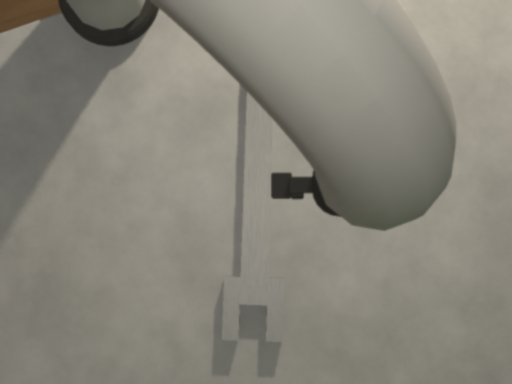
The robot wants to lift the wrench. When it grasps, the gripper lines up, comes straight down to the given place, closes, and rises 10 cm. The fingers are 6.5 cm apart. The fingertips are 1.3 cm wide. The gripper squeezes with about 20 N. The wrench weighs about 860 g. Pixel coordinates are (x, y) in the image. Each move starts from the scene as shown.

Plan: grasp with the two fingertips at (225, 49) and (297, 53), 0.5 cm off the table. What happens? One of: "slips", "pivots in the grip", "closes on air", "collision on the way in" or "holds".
pivots in the grip

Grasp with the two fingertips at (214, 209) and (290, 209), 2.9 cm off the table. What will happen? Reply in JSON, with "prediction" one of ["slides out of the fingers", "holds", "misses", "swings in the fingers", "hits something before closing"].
{"prediction": "misses"}

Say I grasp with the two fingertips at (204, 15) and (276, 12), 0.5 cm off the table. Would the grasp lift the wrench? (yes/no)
no
